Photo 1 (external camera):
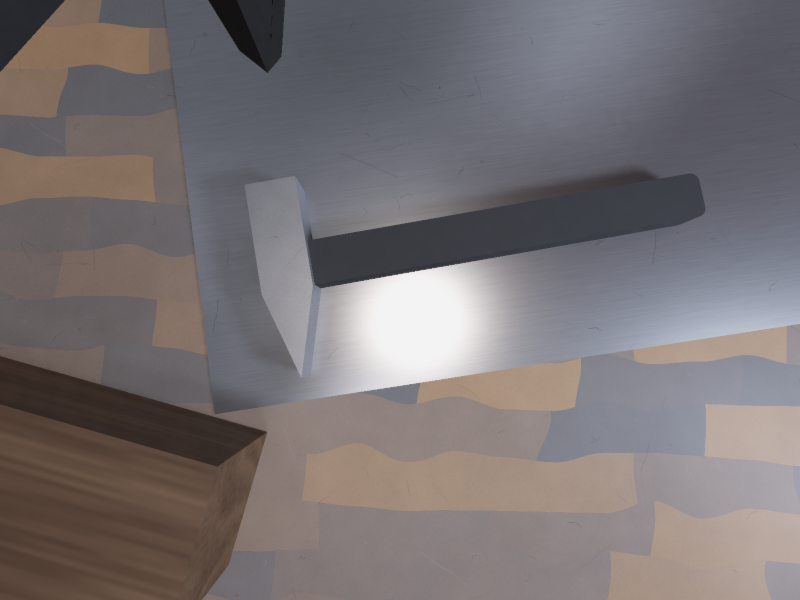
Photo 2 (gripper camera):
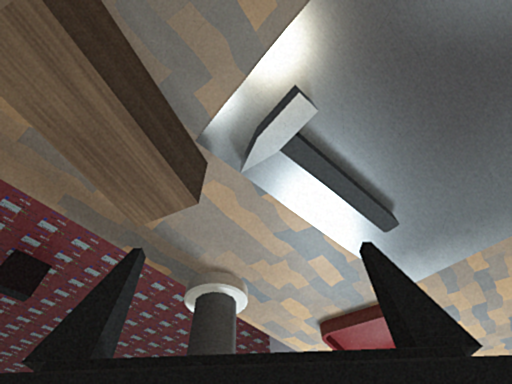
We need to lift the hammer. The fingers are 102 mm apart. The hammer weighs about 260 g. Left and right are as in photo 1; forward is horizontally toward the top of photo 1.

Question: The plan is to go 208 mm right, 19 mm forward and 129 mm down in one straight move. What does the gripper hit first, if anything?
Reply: Nothing
